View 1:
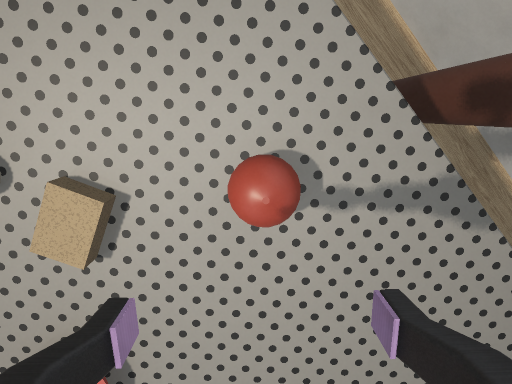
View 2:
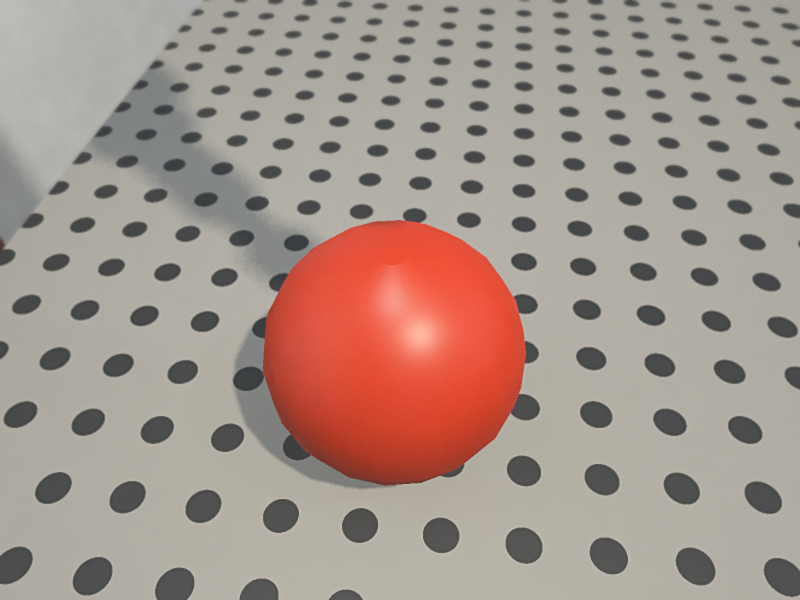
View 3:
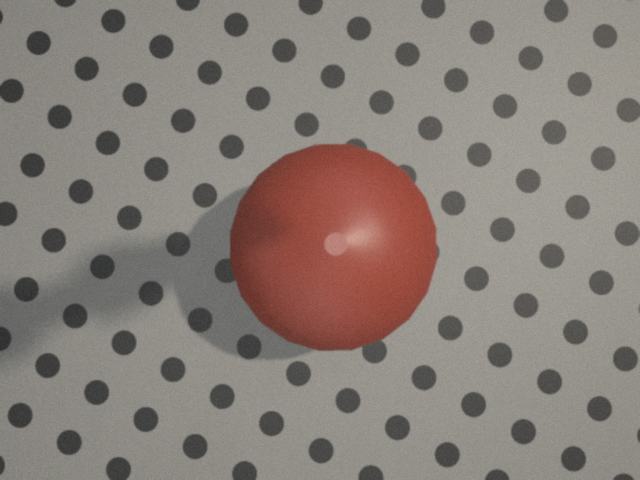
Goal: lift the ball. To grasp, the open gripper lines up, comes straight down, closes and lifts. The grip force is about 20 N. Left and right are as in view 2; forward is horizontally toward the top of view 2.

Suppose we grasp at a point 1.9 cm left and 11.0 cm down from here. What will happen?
The fingers miss it, and close on air.
